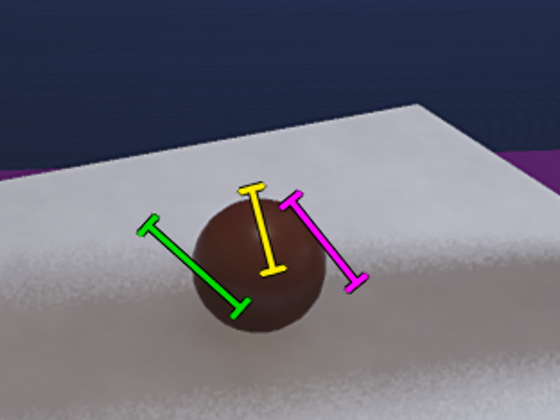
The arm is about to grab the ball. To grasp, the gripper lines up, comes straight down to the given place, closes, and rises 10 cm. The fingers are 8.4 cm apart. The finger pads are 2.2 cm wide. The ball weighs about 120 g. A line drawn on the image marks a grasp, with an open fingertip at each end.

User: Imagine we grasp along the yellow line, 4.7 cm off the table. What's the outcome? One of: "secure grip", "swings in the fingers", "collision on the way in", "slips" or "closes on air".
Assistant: collision on the way in
